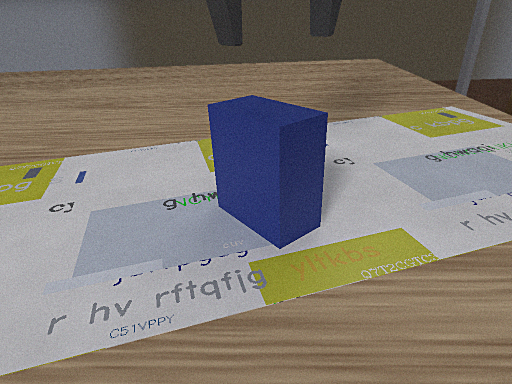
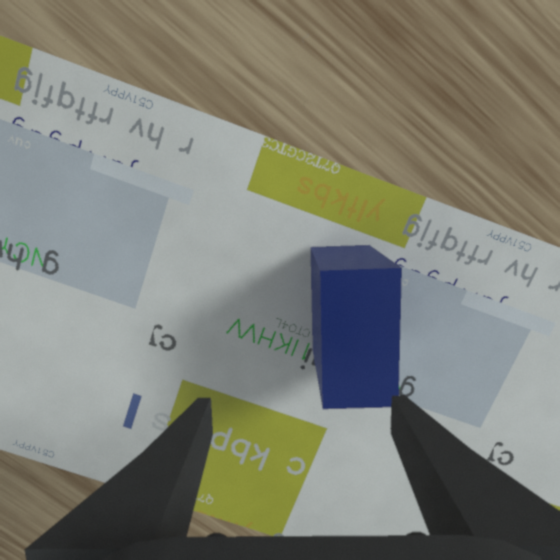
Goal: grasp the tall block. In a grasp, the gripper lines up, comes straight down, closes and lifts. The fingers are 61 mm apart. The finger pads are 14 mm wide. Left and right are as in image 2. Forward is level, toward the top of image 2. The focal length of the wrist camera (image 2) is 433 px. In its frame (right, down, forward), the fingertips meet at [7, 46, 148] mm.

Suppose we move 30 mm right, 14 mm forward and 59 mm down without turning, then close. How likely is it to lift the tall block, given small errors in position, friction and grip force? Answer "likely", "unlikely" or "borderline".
likely

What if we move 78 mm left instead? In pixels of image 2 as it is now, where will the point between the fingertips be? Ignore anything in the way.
[74, 413]

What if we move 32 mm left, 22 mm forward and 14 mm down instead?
[211, 339]

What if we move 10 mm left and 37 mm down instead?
[274, 369]

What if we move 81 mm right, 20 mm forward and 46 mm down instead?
[483, 318]
